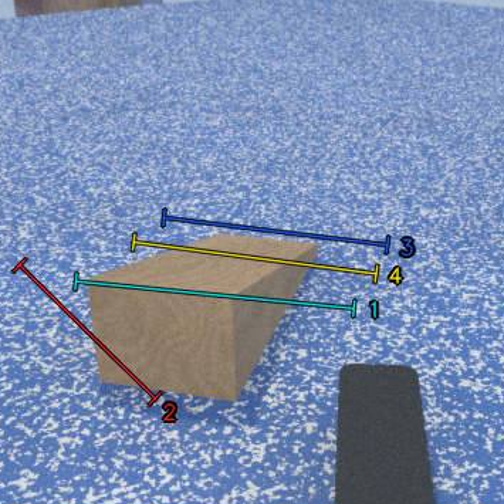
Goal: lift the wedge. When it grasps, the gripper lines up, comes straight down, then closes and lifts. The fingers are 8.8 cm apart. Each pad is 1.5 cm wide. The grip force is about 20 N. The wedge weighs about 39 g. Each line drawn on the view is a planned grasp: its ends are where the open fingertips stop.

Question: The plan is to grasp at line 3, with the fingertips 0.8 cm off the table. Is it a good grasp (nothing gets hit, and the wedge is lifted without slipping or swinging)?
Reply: No.
